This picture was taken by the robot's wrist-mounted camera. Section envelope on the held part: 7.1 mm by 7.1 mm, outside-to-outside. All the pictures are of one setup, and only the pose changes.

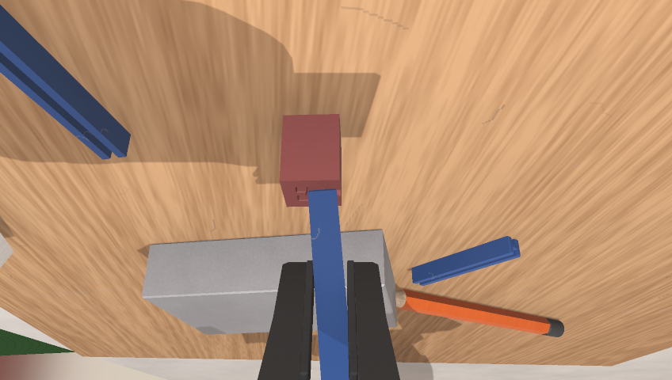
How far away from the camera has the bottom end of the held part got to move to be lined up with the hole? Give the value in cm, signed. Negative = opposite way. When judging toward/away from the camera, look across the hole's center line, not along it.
0.22
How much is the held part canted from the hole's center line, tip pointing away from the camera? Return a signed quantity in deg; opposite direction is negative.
-8.6

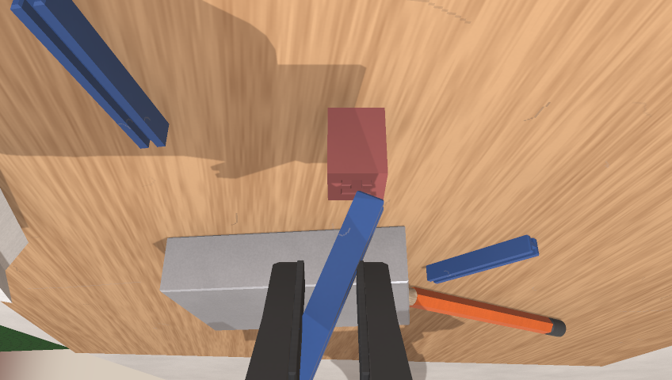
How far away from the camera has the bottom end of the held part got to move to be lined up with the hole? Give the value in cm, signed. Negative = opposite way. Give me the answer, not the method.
0.01
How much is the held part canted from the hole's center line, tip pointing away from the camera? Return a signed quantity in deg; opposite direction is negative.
-7.2

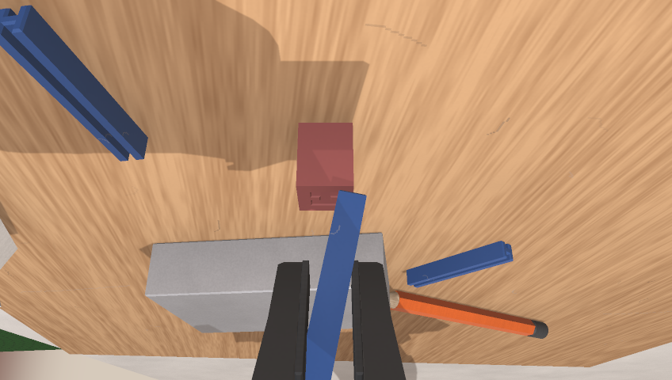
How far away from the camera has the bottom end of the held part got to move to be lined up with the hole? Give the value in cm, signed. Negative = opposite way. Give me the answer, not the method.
0.51
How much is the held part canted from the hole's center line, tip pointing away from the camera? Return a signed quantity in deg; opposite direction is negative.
0.4

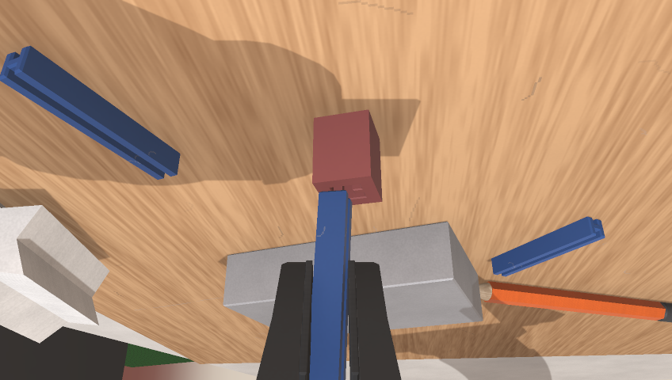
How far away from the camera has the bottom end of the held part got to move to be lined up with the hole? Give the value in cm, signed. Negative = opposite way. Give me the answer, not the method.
-0.11
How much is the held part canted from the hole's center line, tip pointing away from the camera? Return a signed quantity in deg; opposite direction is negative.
-0.8

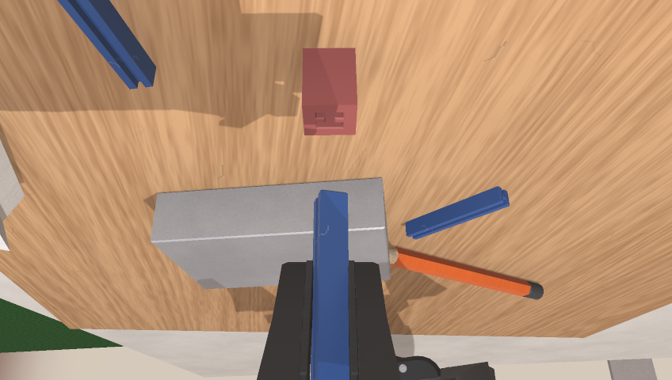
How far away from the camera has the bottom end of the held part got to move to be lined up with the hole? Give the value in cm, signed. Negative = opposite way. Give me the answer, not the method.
0.01
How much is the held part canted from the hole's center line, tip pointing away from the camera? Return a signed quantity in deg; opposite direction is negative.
0.1

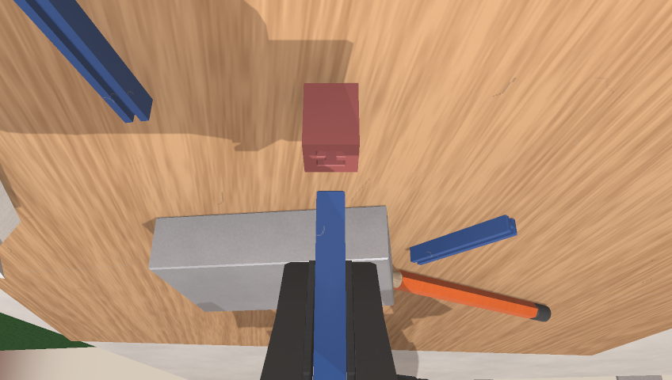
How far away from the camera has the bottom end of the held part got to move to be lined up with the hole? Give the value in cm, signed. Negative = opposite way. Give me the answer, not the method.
0.00
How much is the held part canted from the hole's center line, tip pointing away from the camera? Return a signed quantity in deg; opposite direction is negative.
0.0

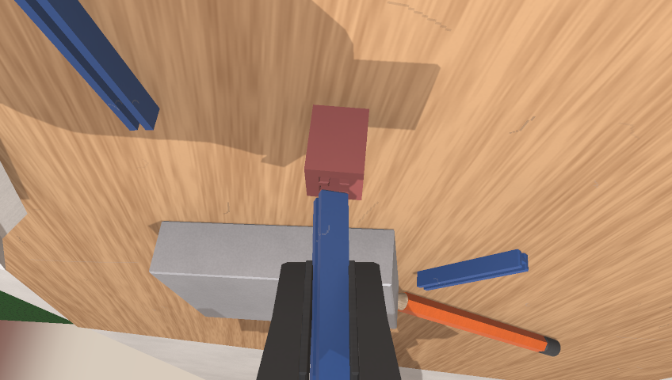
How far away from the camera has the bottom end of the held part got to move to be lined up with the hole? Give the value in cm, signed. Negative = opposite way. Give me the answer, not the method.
-0.14

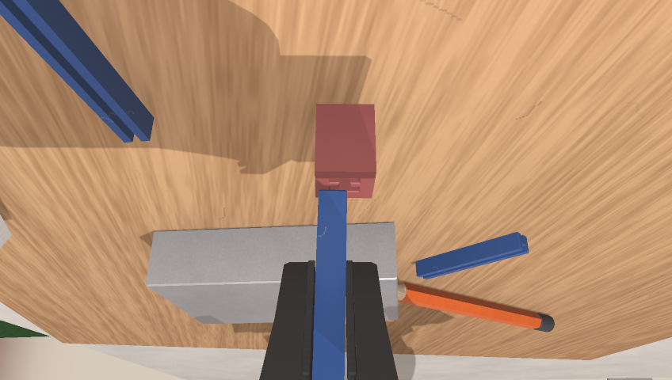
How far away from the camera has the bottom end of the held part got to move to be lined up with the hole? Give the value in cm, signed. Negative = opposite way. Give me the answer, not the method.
-0.30
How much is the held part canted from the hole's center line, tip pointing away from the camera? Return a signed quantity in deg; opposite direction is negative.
-3.8
